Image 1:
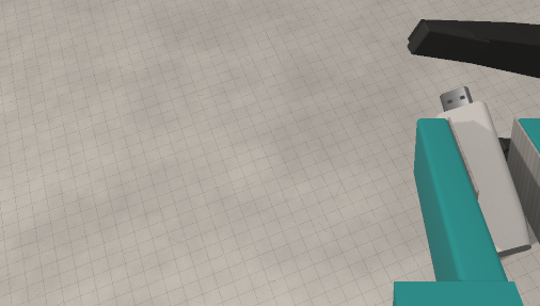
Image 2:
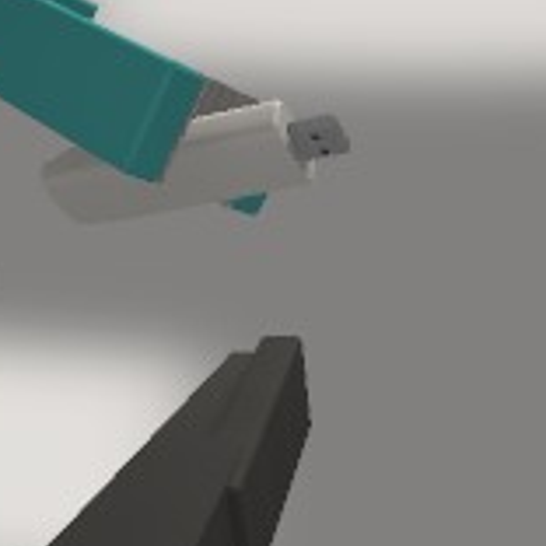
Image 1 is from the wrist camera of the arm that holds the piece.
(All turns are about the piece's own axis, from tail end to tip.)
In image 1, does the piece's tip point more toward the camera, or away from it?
away

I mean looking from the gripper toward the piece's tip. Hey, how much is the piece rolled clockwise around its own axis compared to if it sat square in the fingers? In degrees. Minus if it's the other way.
-19
